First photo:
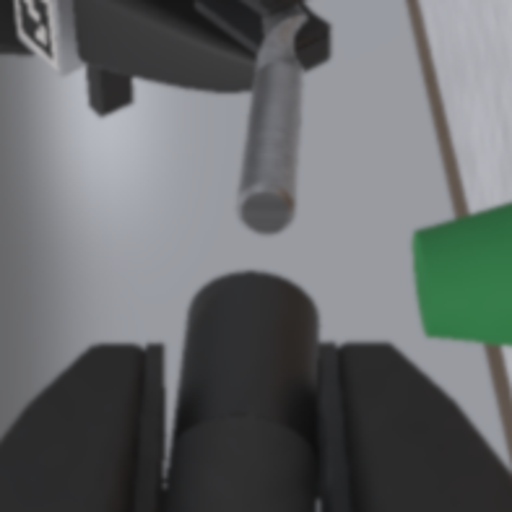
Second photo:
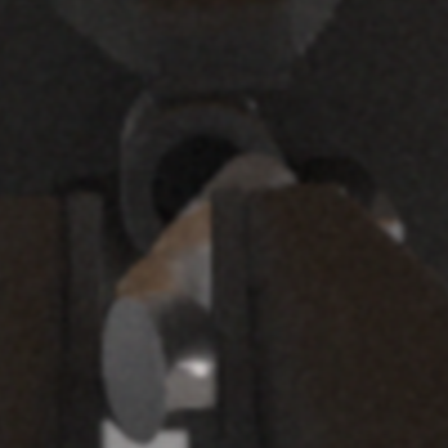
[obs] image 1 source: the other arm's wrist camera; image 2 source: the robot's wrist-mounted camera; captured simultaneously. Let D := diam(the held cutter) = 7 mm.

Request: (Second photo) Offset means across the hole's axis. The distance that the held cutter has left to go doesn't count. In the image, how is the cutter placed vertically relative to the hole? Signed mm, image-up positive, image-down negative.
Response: +0.9 mm
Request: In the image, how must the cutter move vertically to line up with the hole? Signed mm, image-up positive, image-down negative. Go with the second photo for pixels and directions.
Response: -0.9 mm
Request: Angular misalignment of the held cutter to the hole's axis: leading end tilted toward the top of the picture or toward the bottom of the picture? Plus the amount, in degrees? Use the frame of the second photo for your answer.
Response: 0 degrees
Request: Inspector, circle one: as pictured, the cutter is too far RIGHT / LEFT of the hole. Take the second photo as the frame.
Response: Right
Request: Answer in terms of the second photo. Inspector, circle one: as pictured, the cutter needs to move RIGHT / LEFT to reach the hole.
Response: Left
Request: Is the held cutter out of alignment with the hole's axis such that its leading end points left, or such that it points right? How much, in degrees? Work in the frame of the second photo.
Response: Right, 8 degrees
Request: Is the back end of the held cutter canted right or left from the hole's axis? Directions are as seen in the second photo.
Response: Left
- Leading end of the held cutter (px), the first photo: (265, 212)
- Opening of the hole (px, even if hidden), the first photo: (253, 318)
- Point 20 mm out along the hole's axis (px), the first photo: (262, 193)
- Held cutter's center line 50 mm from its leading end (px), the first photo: (284, 24)
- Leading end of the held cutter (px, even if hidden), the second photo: (256, 199)
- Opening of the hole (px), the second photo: (205, 191)
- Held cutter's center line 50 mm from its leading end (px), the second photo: (182, 303)
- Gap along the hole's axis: 12.3 mm
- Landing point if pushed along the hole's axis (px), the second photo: (248, 180)
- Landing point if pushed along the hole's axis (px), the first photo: (259, 292)
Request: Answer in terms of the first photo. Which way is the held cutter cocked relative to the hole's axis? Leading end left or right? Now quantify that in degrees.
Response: Left, 1 degree
